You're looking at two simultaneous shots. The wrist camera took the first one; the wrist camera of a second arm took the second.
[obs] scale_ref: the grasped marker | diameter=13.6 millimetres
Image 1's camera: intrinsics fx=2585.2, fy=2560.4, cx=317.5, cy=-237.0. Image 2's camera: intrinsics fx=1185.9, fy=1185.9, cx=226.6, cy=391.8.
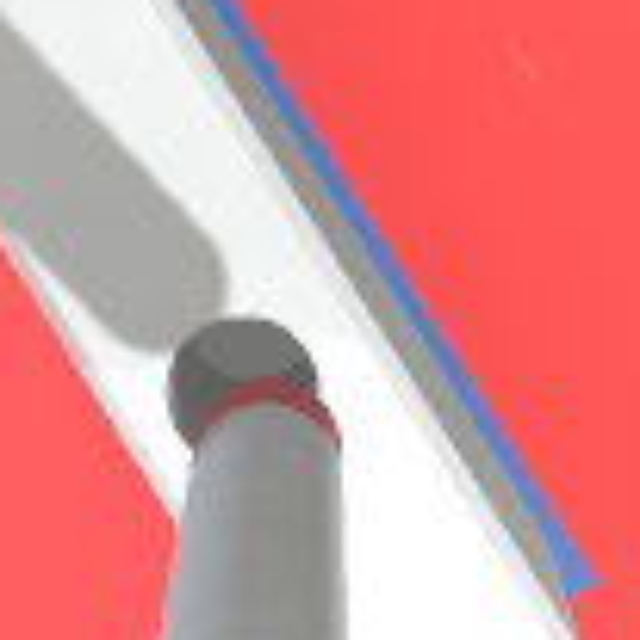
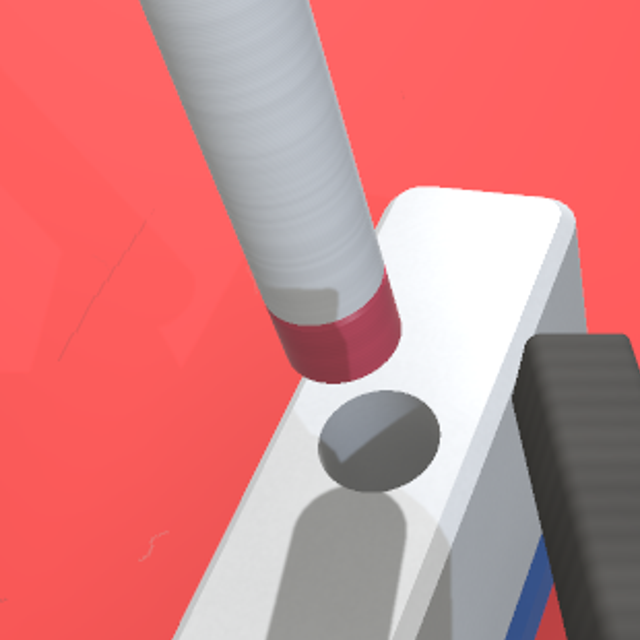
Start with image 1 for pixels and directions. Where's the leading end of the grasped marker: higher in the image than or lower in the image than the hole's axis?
Lower
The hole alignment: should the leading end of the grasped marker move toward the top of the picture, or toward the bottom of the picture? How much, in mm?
Up, 1 mm
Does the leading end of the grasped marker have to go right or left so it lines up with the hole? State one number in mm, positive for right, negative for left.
-3
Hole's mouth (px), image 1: [242, 392]
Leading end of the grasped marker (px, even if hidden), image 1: [268, 446]
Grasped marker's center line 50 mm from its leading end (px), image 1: [255, 626]
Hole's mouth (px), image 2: [378, 440]
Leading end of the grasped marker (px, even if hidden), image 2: [344, 341]
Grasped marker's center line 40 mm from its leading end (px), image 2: [246, 61]
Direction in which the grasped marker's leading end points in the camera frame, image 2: [0.29, 0.59, 0.75]
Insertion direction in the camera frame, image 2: [0.29, 0.59, 0.75]
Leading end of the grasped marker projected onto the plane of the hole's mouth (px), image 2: [372, 421]
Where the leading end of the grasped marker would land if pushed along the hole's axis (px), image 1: [271, 404]
